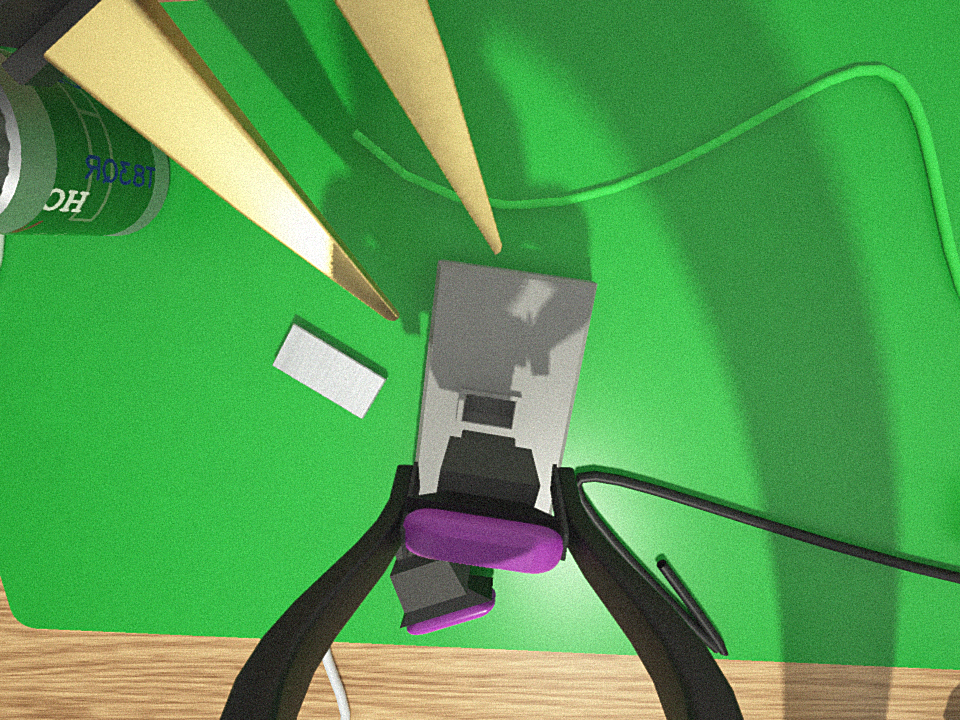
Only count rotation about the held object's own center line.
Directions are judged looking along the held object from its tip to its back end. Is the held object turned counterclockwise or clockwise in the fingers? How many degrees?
9.6° counterclockwise
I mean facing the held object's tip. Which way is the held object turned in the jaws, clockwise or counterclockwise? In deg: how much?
9.6° counterclockwise
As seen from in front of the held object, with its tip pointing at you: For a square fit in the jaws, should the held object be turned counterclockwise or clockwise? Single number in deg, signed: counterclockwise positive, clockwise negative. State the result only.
-9.6
